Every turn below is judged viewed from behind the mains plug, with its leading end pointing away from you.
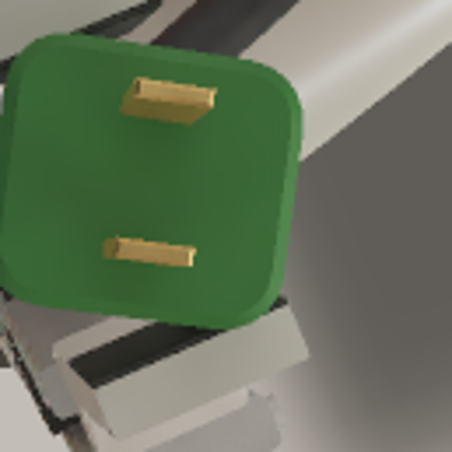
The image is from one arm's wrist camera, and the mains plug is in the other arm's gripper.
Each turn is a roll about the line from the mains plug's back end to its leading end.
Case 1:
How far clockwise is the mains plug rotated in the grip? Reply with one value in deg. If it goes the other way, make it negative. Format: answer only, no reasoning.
-31
